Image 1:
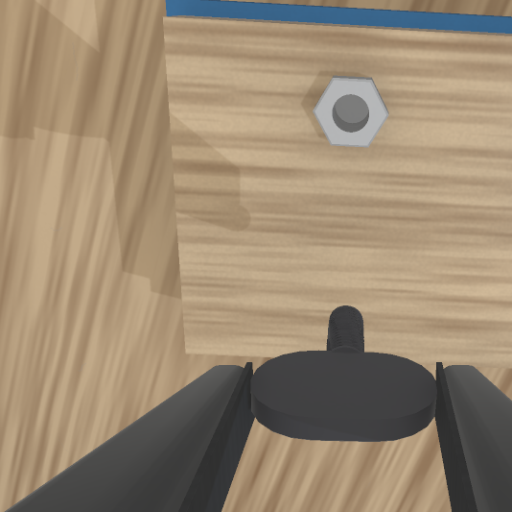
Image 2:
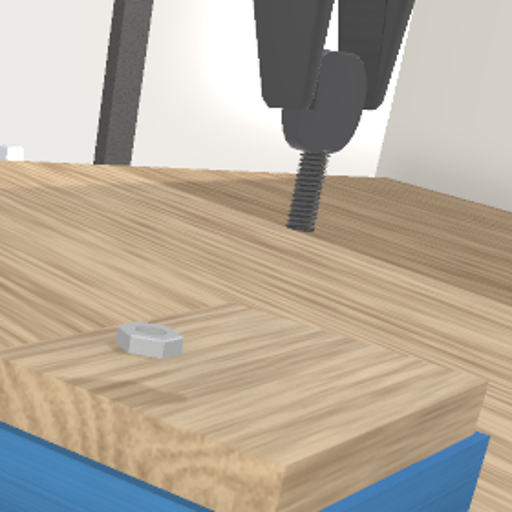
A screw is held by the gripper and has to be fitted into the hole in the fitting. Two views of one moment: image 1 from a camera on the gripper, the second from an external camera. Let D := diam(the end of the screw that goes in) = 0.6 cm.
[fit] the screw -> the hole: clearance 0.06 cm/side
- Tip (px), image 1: [346, 320]
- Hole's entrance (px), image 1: [350, 113]
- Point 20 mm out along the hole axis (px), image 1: [346, 132]
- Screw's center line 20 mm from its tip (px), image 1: [344, 380]
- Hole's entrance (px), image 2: [151, 330]
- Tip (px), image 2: [299, 229]
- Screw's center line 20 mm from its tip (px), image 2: [321, 122]
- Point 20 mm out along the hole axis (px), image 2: [165, 238]
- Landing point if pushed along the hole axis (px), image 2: [271, 368]
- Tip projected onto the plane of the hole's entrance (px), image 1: [351, 260]

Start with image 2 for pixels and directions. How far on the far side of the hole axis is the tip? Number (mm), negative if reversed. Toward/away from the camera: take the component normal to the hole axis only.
-14.5

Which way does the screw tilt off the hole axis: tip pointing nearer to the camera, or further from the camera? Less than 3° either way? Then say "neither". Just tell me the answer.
neither

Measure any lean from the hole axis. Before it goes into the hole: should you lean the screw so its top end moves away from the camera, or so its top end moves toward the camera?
toward

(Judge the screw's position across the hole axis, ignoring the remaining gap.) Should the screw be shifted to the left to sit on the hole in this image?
Yes

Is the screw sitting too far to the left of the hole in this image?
No
